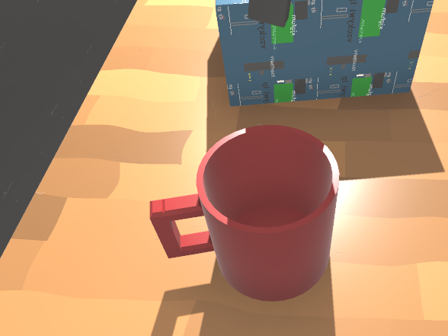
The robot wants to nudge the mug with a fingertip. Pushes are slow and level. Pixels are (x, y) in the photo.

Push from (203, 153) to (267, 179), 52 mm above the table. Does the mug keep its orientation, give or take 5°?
No
